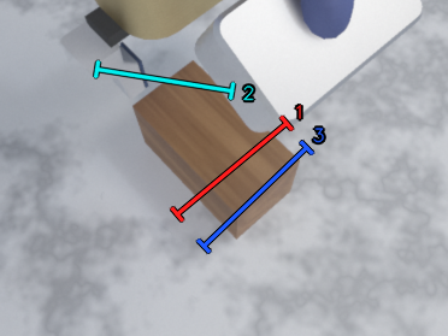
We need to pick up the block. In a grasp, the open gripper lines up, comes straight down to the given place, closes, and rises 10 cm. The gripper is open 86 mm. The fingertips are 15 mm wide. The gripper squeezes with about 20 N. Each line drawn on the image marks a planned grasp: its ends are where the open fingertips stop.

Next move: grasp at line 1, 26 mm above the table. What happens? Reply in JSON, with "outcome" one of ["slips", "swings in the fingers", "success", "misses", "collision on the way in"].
{"outcome": "success"}
